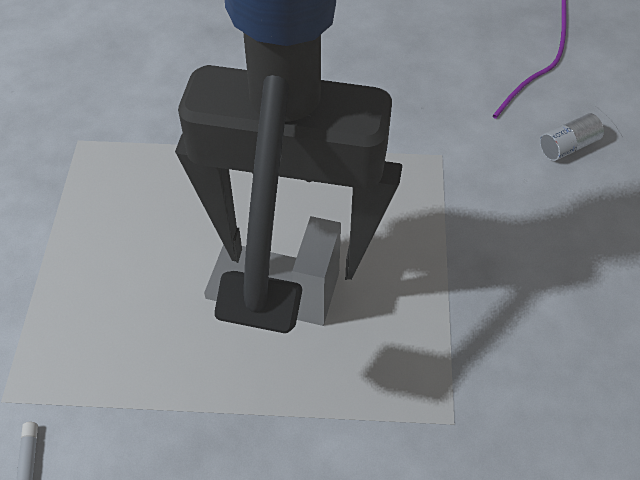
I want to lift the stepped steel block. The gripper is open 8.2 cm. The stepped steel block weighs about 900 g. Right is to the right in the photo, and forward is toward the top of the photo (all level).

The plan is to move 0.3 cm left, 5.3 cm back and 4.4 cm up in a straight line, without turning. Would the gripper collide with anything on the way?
No
